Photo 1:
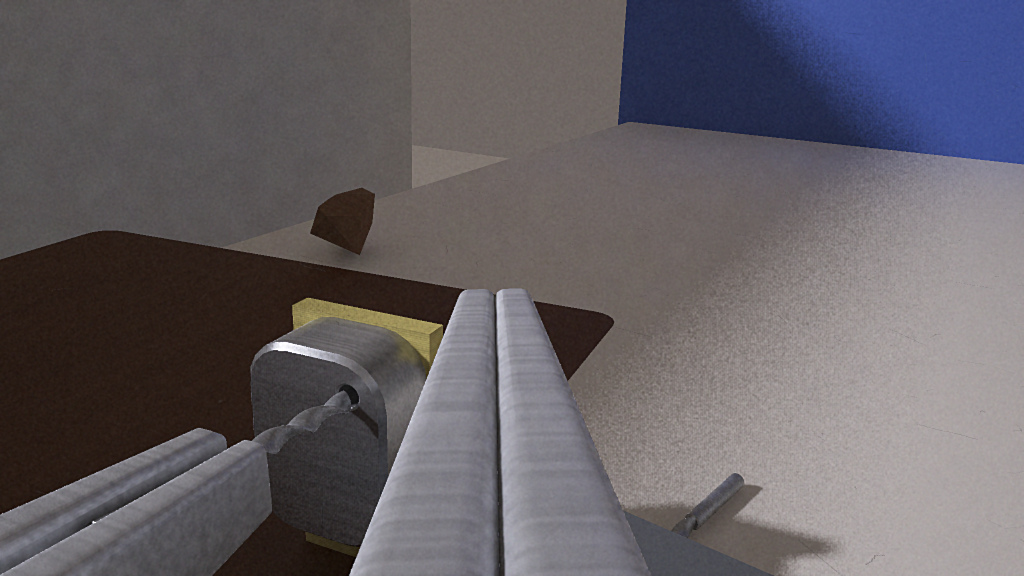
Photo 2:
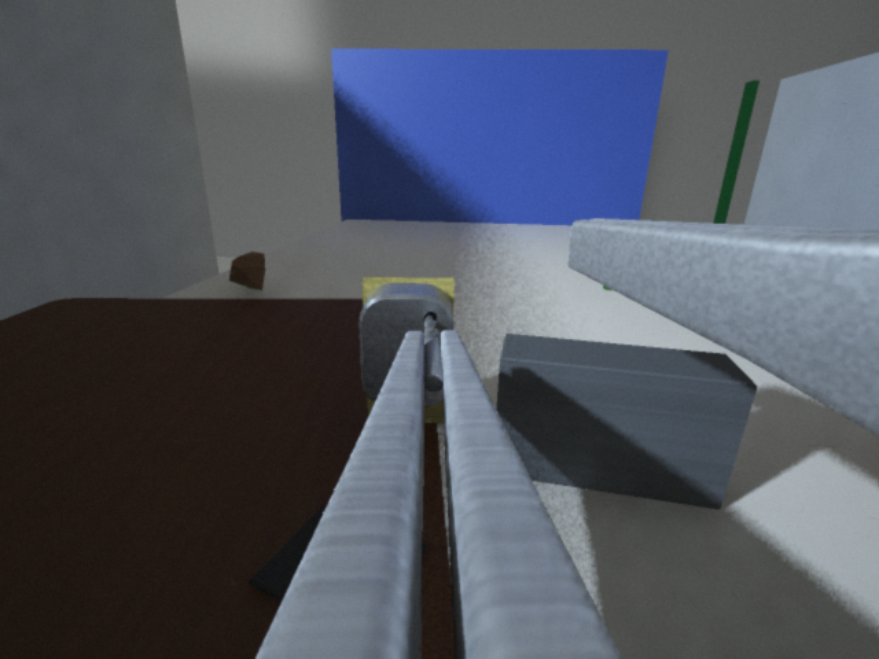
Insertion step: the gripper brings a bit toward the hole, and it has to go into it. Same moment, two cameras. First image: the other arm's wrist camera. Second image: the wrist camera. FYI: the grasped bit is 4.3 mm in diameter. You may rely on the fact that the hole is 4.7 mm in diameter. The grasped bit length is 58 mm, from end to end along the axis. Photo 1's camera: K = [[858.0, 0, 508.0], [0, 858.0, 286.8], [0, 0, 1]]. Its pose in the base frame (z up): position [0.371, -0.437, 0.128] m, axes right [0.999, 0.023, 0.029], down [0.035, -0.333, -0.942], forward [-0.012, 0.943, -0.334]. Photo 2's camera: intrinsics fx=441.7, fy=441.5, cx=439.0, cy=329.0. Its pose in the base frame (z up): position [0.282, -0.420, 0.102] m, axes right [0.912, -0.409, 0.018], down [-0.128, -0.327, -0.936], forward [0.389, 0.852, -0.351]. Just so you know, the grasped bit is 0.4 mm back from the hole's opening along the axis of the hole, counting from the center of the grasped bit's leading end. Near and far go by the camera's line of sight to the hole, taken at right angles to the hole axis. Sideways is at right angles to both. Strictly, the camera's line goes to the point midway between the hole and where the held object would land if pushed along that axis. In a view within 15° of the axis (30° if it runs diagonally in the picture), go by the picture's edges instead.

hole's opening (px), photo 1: (347, 397)
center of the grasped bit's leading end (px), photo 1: (346, 401)
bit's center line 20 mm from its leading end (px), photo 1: (280, 437)
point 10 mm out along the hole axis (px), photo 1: (315, 419)
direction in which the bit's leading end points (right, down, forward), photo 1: [0.40, -0.19, 0.90]
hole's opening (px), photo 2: (430, 318)
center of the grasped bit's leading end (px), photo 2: (430, 320)
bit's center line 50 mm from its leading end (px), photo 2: (433, 370)
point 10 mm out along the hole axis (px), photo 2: (430, 328)
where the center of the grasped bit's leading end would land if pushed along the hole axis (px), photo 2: (430, 320)
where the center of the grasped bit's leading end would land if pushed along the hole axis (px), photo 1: (347, 400)
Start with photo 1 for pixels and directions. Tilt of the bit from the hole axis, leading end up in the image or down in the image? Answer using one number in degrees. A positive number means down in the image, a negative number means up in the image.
4
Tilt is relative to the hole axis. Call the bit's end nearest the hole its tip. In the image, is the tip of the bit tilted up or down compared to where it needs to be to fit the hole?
down
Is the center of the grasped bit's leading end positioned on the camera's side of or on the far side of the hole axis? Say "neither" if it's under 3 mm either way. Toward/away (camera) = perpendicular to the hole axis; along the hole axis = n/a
neither
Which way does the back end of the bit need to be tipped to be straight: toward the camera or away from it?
The back end needs to be tipped away from the camera.
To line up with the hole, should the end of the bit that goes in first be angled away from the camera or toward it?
toward
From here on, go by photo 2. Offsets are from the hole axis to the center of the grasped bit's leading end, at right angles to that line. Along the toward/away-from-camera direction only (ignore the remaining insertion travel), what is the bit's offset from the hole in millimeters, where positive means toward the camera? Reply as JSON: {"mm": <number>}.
{"mm": -0.7}
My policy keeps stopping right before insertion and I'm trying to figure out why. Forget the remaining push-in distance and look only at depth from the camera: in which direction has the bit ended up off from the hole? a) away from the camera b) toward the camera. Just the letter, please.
a
